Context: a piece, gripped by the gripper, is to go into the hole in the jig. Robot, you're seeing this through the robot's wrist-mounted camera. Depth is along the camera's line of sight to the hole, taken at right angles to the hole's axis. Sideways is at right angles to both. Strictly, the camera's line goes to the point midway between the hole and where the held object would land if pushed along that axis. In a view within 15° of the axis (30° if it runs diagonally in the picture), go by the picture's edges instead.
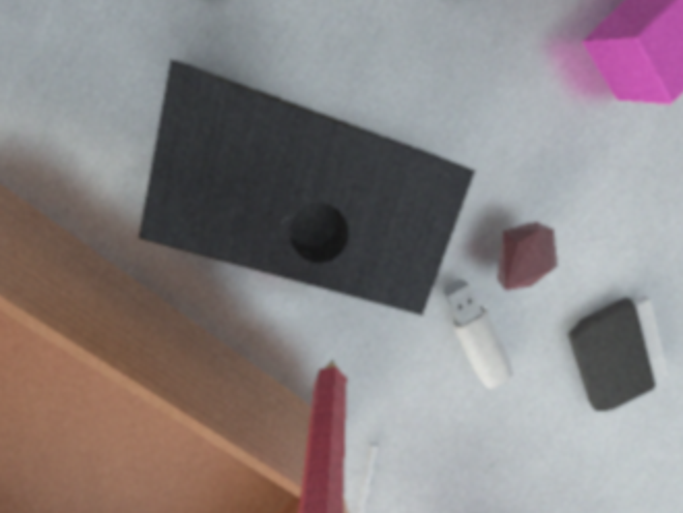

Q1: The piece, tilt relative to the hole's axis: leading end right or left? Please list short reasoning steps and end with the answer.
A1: Leading end at (332, 361)
50 mm back along its center line: (324, 461)
If it were straight, that would be at (364, 450)
The difference has a component of 41.3 px left
At about 4.69 px/mm, that's 41.3 / 4.69 = 8.8 mm
Its rear end leans asin(8.8 / 50) = 10° that way, so its leading end points right
=> right
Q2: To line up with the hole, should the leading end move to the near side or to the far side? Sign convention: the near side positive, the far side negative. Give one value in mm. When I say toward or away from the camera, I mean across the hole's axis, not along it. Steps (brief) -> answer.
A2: Leading end at (332, 361), hole at (319, 233)
Gap along the axis ≈ 2.6 mm
Pushed straight in, it lands at (330, 358)
Its miss has a component of 118.5 px to the far side
Scale that way ≈ 3.6 px/mm
Offset = 118.5 / 3.6 = 32.9 mm
=> 32.9
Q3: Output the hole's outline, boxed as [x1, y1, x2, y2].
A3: [289, 202, 348, 263]
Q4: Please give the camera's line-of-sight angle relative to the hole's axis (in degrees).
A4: 14
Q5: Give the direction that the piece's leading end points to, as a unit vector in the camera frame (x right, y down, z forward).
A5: [-0.04, -0.51, 0.86]
